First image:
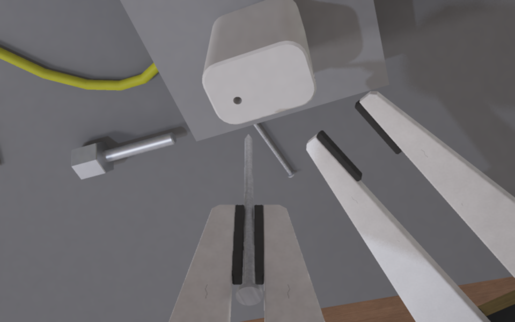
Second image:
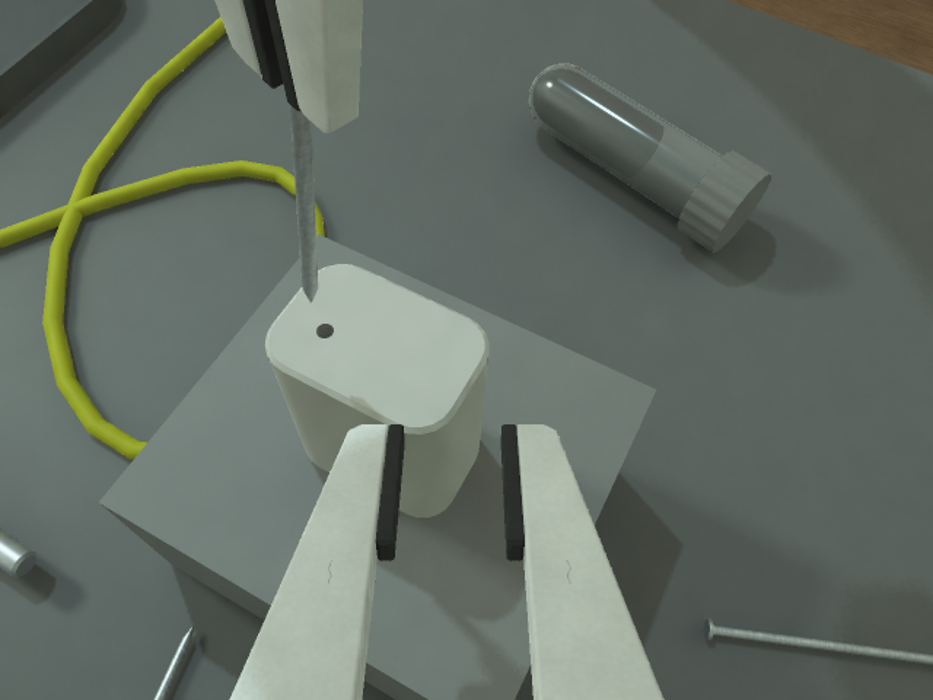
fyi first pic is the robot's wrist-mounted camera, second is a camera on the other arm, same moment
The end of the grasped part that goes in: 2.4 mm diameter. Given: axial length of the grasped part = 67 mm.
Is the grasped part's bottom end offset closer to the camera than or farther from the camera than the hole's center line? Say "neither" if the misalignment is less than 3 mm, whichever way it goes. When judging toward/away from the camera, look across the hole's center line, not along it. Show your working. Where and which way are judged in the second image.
The second image: tip at (311, 301), hole at (325, 331)
The first image: tip at (248, 134), hole at (237, 100)
Let g be the gap along the axis, d the offset away from the second image's camera, and s the offset to the right in the second image
s ≈ -1.0 mm
In the second image it looks 4.8 mm out along the axis: 0.54 g + 0.84 d + 0.01 s = 4.8
In the first image it looks 10.6 mm out along the axis: 0.51 g - 0.29 d - 0.81 s = 10.6
Solving: g = 16.4 mm, d = -4.8 mm
=> closer
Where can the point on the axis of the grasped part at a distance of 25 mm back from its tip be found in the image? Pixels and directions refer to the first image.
(248, 177)
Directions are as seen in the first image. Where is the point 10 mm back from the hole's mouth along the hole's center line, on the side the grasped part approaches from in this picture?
(236, 116)
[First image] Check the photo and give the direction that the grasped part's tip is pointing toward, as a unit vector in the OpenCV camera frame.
[-0.02, -0.52, 0.85]
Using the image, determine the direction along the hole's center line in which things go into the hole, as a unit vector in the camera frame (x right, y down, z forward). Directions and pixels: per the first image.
[0.00, -0.62, 0.78]
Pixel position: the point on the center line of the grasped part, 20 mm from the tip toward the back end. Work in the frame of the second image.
(305, 208)
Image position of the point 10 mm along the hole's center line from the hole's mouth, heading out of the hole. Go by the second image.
(316, 298)
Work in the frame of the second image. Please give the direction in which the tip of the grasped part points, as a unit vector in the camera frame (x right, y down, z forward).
[-0.13, 0.56, 0.82]
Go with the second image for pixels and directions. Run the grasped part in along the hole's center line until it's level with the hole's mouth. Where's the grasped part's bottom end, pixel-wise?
(325, 355)
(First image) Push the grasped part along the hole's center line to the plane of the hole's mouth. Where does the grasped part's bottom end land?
(249, 107)
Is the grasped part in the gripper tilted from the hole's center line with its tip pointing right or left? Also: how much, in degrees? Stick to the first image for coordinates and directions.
1° left
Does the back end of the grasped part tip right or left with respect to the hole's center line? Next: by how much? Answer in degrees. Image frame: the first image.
1° right
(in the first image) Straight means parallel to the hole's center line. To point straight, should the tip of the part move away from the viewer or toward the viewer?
toward
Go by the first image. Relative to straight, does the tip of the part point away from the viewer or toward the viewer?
away
